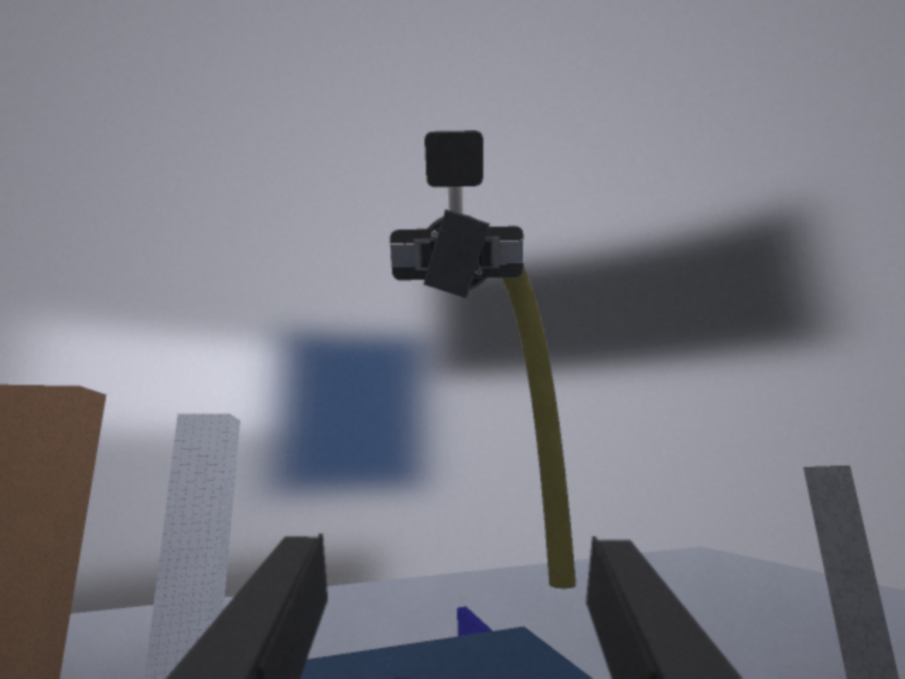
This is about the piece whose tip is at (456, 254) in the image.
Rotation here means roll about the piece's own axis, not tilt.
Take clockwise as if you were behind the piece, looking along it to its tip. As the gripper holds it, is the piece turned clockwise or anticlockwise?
Anticlockwise
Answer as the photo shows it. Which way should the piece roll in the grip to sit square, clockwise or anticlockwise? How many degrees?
Anticlockwise, 19.0°
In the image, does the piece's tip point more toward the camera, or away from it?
Toward
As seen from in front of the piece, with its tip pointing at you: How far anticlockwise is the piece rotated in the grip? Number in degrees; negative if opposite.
-19.0
